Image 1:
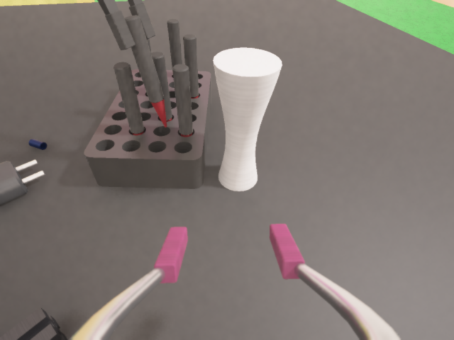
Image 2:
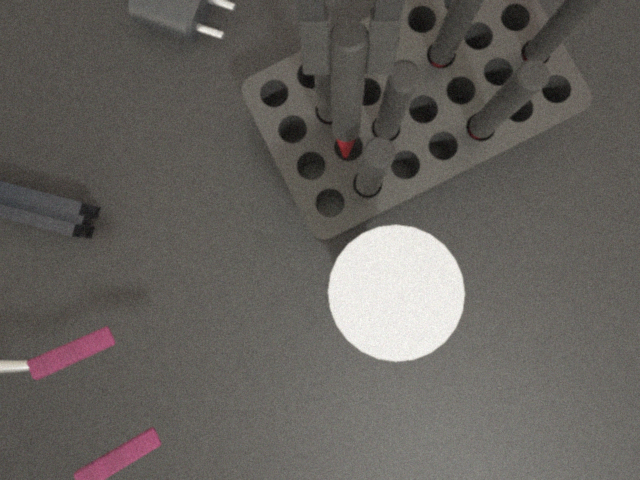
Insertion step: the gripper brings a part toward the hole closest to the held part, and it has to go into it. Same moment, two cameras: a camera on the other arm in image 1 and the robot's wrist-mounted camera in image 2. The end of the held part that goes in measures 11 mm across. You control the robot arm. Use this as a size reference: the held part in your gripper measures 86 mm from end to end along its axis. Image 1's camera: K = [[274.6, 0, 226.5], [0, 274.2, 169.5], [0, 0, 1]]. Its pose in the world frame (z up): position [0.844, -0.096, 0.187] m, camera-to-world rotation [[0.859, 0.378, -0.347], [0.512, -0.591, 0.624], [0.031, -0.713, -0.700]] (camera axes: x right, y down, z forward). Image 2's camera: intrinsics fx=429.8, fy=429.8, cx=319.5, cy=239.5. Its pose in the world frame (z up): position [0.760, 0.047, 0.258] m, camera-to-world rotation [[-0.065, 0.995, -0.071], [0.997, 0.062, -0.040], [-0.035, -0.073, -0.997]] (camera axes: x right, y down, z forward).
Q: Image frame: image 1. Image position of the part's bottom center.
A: (165, 126)
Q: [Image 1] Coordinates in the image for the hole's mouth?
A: (161, 131)
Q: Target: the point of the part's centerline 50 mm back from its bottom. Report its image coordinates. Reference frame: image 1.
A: (147, 69)
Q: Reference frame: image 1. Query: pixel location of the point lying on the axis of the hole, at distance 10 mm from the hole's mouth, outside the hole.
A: (160, 121)
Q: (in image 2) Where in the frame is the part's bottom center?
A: (345, 155)
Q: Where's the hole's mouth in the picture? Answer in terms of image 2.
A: (348, 146)
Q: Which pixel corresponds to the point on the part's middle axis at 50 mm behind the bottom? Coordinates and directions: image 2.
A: (347, 98)
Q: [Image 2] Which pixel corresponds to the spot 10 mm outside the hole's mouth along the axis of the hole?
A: (349, 141)
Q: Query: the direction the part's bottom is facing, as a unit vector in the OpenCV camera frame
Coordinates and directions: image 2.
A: [0.04, 0.26, 0.97]
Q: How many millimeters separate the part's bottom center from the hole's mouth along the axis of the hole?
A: 8.8 mm
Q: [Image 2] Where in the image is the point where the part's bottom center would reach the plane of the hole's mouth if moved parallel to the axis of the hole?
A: (345, 160)
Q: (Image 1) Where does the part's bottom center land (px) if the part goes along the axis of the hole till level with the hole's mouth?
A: (167, 134)
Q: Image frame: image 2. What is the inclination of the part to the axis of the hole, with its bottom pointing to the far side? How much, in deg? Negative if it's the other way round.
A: -10.5
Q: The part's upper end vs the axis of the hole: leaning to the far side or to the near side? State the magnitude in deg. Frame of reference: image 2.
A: far side, 10.5°
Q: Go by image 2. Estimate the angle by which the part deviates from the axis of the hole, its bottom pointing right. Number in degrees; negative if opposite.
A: 1.6
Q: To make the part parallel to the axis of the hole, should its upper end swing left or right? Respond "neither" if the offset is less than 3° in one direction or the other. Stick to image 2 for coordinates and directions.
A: neither
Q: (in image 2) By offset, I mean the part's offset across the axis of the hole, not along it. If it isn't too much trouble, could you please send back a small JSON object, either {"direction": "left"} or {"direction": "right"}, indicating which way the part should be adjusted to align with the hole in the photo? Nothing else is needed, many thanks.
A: {"direction": "right"}
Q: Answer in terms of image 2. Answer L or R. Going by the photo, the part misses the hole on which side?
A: L
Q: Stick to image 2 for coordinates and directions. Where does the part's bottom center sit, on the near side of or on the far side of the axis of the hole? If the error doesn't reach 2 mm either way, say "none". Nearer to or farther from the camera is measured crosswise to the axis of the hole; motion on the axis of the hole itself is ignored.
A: near side
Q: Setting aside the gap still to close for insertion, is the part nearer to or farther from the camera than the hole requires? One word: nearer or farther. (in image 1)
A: nearer
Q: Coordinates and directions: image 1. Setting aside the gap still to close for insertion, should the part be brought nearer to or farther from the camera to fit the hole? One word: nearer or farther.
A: farther
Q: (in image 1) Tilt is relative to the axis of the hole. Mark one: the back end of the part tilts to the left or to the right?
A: left
